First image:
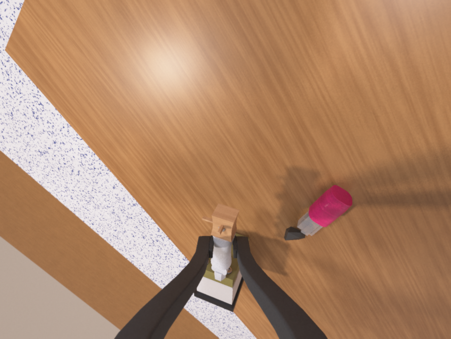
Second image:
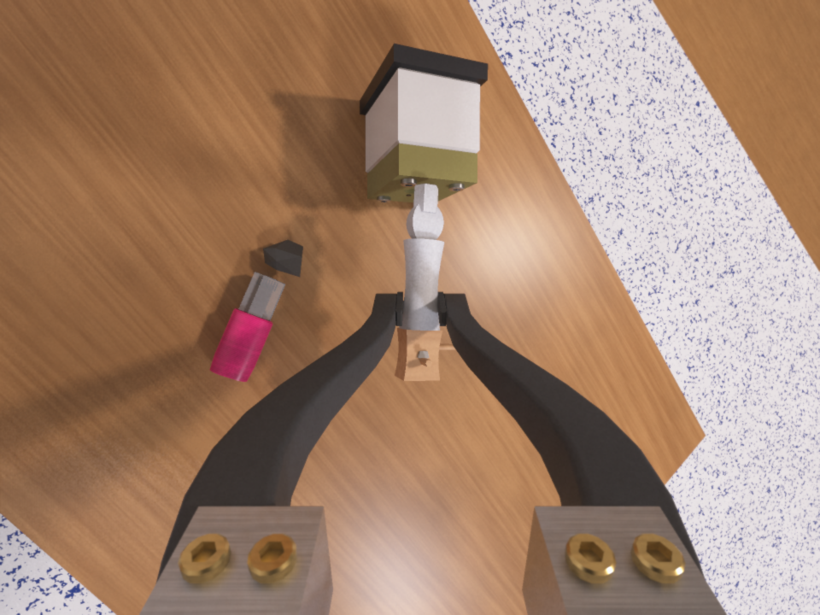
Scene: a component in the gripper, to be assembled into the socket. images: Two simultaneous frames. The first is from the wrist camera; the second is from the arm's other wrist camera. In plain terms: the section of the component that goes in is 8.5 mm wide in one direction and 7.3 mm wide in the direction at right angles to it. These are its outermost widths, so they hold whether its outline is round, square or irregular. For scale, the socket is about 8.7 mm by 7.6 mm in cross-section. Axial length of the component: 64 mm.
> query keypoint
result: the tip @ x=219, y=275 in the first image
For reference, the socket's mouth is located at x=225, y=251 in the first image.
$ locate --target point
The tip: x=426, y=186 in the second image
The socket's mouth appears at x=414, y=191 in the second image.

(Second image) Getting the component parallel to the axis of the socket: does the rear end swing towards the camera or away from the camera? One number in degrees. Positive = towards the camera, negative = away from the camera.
-1
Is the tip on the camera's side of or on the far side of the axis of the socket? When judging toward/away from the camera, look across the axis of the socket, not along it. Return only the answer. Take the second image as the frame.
Camera's side
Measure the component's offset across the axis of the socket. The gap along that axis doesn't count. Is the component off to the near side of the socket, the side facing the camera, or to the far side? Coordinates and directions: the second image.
near
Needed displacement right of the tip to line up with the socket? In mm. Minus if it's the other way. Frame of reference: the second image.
-4.3
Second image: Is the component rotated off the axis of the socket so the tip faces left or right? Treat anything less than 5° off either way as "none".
none
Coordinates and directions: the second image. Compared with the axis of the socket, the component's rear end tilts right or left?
Left
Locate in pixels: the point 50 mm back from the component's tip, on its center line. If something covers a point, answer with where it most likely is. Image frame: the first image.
x=224, y=229
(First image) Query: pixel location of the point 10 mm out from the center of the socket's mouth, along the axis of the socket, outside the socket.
x=225, y=243
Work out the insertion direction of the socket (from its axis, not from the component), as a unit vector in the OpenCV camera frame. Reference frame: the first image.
[-0.02, 0.81, 0.58]
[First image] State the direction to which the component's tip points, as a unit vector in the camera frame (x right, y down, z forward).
[-0.07, 0.80, 0.60]
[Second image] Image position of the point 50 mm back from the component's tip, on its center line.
x=419, y=336
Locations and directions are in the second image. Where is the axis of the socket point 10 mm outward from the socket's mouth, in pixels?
x=414, y=217
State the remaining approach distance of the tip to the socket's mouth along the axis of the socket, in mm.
3.7 mm
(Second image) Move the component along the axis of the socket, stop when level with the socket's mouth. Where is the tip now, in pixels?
x=426, y=175
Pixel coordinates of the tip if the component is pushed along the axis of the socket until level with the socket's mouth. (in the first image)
x=219, y=278
